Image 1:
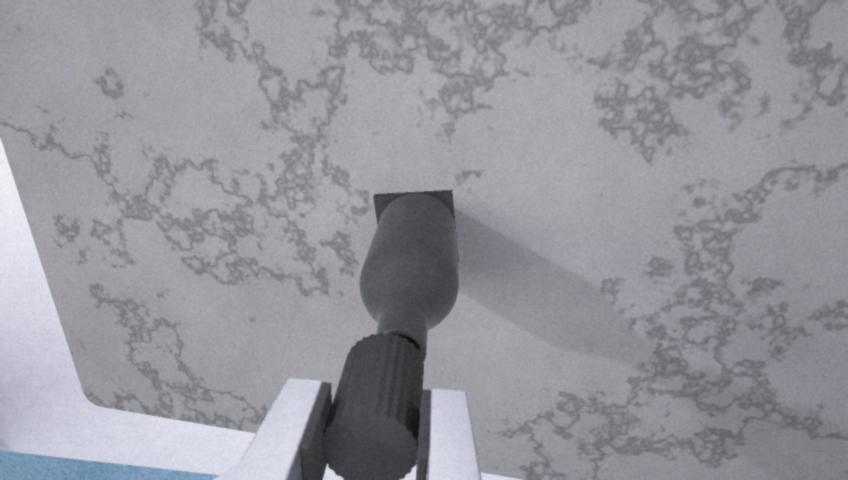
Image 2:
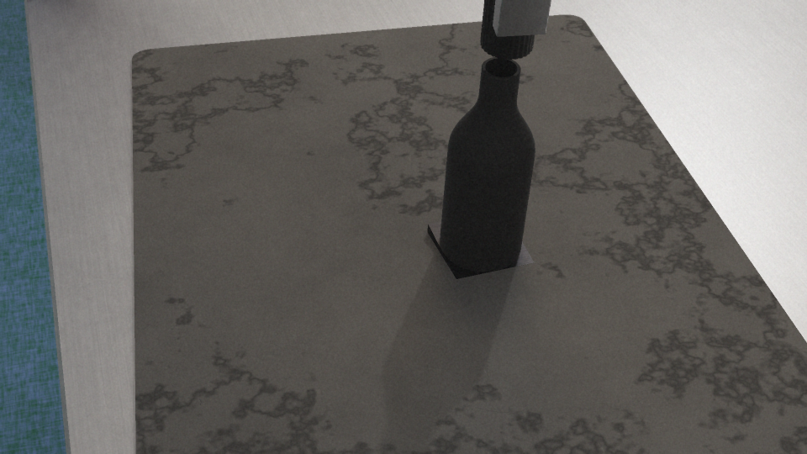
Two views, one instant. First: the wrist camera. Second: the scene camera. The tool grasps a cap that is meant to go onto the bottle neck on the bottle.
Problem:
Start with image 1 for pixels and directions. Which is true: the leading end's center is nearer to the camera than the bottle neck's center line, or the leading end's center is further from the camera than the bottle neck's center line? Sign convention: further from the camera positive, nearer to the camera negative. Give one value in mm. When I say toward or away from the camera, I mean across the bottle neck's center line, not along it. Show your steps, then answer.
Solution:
Image 1: leading end at (385,366), bottle neck at (399,352)
Image 2: leading end at (506,44), bottle neck at (501,67)
Let g be the gap along the axis, d the offset away from image 1's camera, and s the offset to the right in image 1
s ≈ -3.6 mm
In image 1 it looks 4.3 mm out along the axis: 0.59 g + 0.8 d + 0.02 s = 4.3
In image 2 it looks 10.1 mm out along the axis: 0.82 g - 0.1 d - 0.57 s = 10.1
Solving: g = 9.6 mm, d = -1.6 mm
Answer: -1.6
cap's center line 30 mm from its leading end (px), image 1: (370,447)
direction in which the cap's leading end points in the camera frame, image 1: [0.03, -0.38, 0.93]
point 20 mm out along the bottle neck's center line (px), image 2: (505,28)
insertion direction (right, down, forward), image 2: [-0.04, 0.73, 0.68]
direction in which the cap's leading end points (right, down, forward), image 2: [-0.04, 0.73, 0.68]
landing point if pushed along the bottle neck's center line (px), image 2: (504,62)
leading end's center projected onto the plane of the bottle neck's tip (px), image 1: (388,346)
